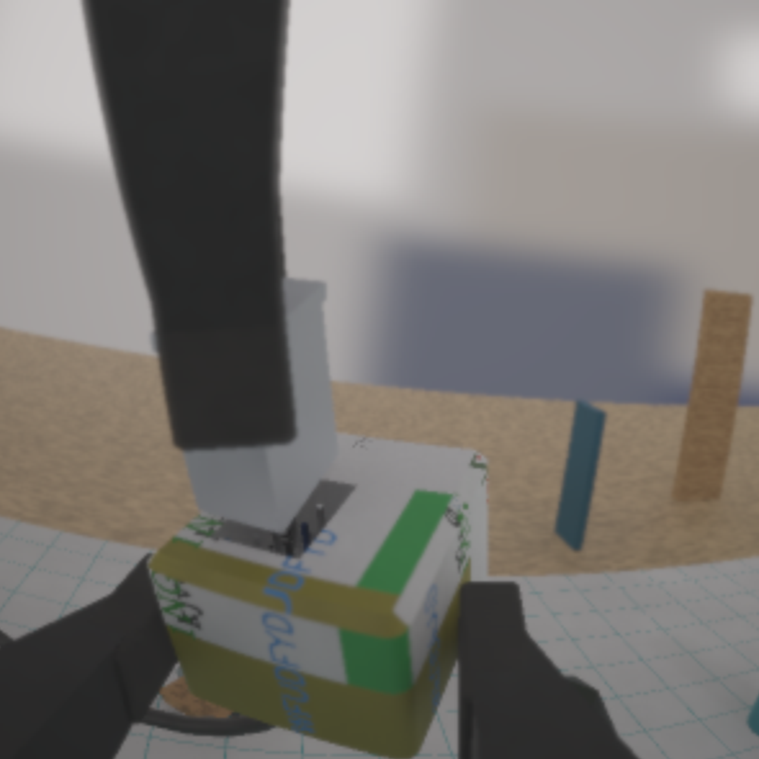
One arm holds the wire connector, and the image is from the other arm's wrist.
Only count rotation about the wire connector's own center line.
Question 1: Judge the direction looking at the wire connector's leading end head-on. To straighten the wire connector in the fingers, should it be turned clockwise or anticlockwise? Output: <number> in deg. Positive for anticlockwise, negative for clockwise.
-29
